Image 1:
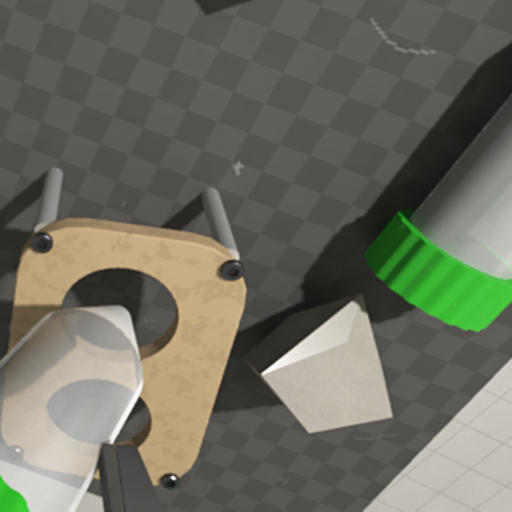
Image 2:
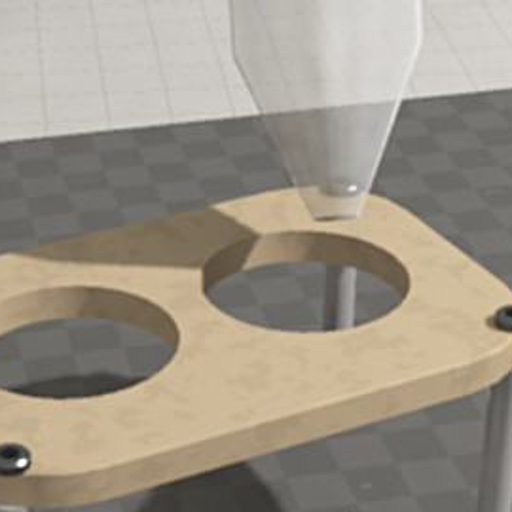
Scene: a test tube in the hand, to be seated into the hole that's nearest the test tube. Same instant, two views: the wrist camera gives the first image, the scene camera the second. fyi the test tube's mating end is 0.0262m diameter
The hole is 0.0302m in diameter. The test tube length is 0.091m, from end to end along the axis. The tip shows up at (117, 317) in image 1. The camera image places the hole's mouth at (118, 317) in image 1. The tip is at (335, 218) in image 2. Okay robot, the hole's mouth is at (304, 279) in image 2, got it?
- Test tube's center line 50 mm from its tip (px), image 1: (30, 434)
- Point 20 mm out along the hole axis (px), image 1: (119, 368)
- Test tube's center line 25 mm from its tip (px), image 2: (325, 38)
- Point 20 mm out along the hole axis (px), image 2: (308, 150)
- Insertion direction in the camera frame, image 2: [0.03, 0.82, 0.57]
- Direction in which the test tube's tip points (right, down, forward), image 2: [0.08, 0.97, 0.24]
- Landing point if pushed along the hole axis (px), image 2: (333, 267)
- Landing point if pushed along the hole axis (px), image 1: (117, 299)

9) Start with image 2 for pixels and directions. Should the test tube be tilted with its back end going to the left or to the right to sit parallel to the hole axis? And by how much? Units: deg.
Right, 5°

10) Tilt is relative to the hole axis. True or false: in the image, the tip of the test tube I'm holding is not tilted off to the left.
True

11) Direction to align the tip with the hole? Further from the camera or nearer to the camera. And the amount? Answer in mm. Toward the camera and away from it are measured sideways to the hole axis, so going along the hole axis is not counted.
Nearer, 4 mm

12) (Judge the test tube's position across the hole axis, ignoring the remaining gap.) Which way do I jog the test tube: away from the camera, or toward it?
toward

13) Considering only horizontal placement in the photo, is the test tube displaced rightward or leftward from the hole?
It's displaced rightward.

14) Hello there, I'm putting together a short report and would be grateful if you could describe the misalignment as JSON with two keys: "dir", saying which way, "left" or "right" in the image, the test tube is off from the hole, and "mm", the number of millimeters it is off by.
{"dir": "right", "mm": 4}

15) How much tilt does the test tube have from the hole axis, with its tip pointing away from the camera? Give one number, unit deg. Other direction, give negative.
-20
